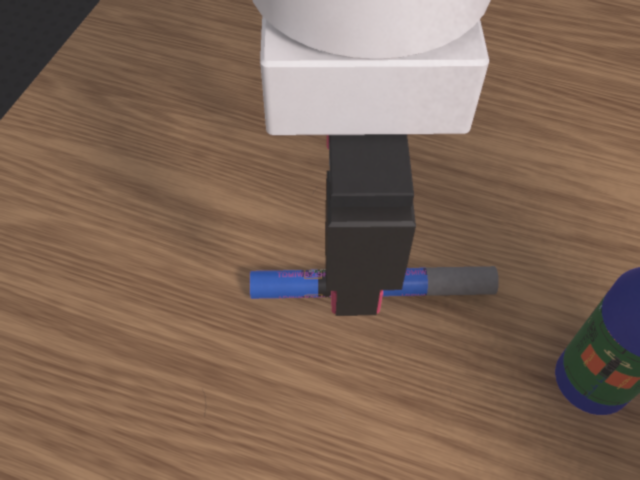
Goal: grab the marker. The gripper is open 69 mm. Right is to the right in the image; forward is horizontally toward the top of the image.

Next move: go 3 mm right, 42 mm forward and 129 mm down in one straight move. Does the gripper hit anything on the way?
Yes
